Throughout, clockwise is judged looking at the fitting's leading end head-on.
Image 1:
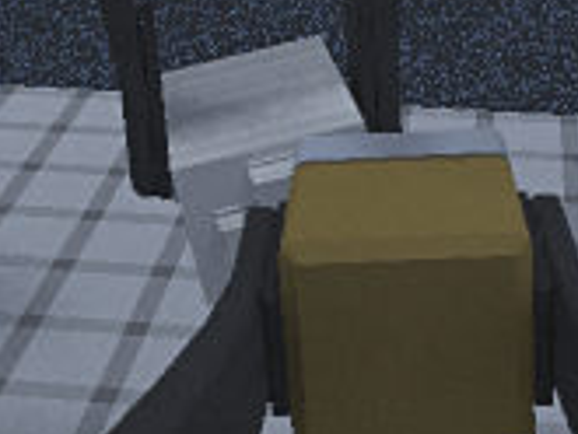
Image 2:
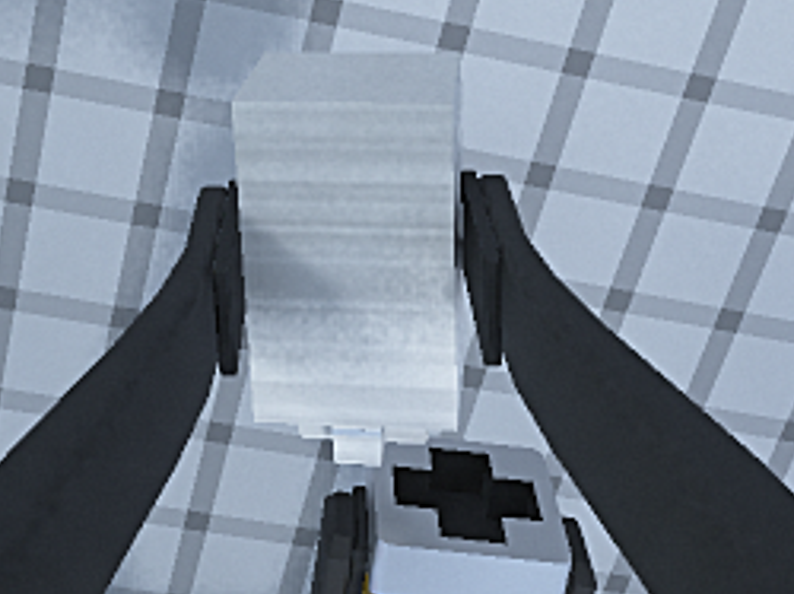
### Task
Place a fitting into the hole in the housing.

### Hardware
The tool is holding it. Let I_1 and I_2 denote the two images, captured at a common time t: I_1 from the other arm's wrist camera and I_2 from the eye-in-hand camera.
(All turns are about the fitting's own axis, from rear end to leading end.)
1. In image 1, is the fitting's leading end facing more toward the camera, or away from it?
Toward
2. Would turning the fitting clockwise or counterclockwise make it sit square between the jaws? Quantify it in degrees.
8° clockwise
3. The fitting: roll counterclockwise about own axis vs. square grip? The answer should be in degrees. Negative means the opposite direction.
8
